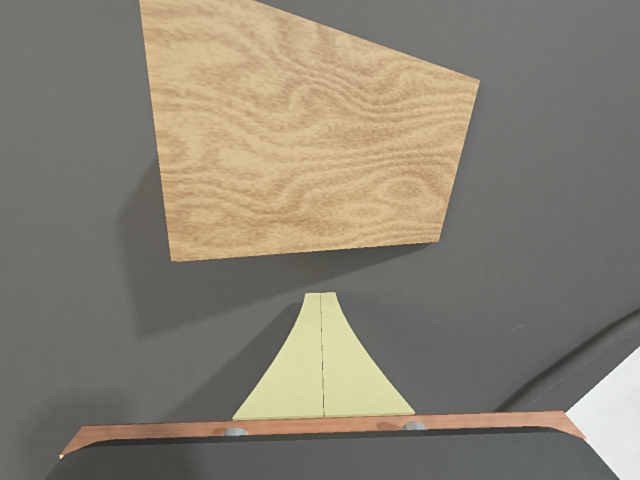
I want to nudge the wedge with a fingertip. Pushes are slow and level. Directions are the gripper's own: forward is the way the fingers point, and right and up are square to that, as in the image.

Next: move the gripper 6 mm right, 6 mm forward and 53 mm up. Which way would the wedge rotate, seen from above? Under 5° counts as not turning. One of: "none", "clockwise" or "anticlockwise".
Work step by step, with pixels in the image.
The push goes from (320, 297) to (333, 170).
In the image, it goes mostly up.
The center of mass is at (306, 154).
The push's line passes right of the center of mass.
Pushing up, right of the center of mass, turns it counterclockwise.
Answer: anticlockwise

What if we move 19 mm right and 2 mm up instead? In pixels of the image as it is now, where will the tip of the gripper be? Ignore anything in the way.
(363, 291)
